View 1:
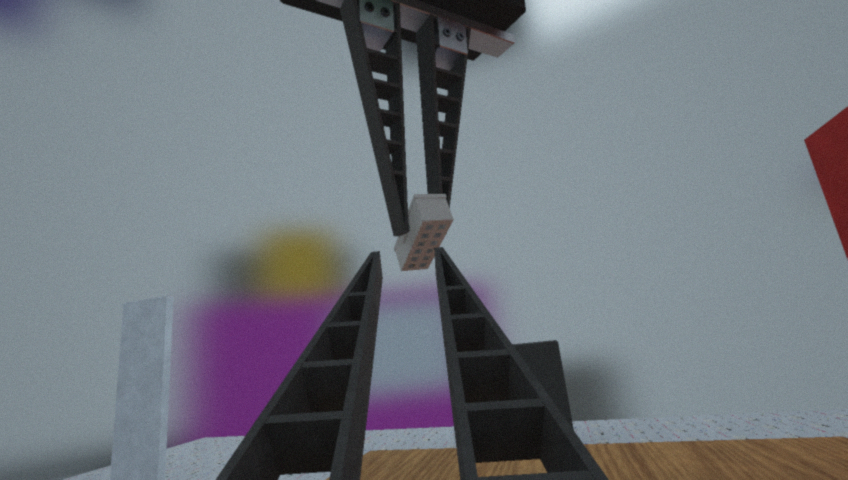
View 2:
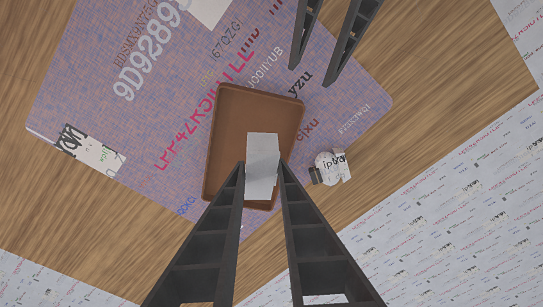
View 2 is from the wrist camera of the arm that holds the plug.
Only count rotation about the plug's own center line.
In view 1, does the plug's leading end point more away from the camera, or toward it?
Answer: Toward

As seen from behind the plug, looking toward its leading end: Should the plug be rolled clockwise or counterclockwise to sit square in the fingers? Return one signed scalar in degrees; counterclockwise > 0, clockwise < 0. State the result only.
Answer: +8

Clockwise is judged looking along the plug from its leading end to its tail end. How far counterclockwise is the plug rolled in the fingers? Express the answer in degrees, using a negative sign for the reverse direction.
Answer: +8

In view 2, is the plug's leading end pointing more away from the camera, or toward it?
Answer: Away

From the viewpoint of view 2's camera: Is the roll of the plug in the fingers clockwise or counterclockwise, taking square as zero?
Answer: Clockwise

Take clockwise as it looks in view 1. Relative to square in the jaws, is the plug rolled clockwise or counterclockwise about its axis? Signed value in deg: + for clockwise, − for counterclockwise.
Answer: -8
